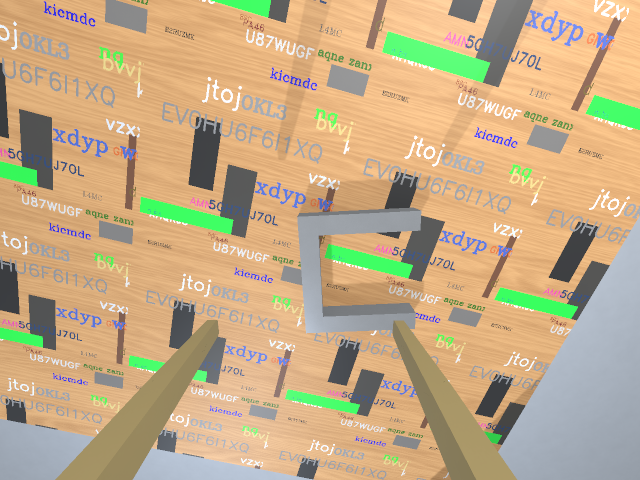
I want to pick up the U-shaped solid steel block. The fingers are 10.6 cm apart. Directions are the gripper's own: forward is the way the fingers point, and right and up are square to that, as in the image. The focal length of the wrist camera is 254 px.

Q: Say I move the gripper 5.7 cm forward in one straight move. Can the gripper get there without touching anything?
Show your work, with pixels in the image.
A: Path of the gripper's tip: (305, 326) to (309, 285)
Height above the table: 7.1 cm to 1.5 cm
Nothing is in the way.
Answer: Yes

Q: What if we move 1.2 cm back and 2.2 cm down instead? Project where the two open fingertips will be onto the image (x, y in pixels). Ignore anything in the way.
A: (214, 371) and (395, 371)

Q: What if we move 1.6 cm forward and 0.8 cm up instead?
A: (226, 301) and (387, 301)

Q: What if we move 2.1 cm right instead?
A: (253, 326) and (428, 326)

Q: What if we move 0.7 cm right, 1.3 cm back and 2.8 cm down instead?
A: (227, 381) and (408, 382)

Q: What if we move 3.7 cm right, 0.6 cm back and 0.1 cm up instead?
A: (276, 330) and (459, 331)

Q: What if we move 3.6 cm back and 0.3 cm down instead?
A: (189, 376) and (413, 377)

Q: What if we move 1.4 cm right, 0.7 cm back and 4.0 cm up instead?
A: (231, 269) and (428, 269)
